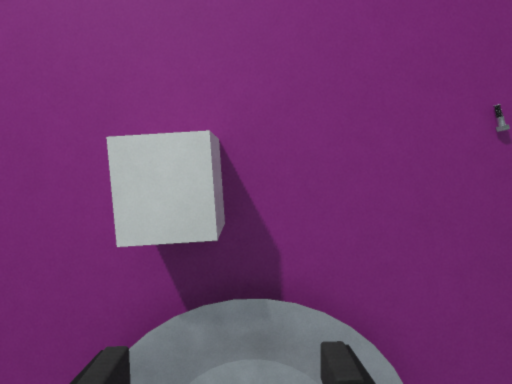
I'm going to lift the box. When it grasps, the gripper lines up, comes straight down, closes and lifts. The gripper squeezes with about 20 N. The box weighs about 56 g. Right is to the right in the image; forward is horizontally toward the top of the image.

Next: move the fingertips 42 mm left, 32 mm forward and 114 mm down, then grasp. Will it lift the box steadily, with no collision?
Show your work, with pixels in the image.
Open fingertips: [125, 225] and [226, 223]
Their height above the table: 24 mm
Way in: clear.
The fingers overlap it by 36 mm from their tips.
Width at the pads: 58 mm
Once gripped, the pads press on it head-on.
Weight: about 56 g
Center of mass: [174, 186], 29 mm horizontally from the middle of where it's gripped
The pads can hold that.
Answer: Yes
